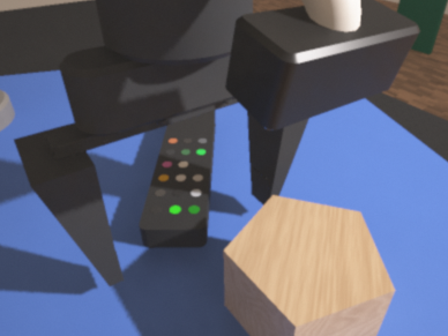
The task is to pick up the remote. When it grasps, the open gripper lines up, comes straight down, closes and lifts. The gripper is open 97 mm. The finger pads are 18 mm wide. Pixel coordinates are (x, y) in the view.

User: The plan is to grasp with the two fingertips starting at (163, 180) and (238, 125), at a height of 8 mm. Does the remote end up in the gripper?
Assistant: No
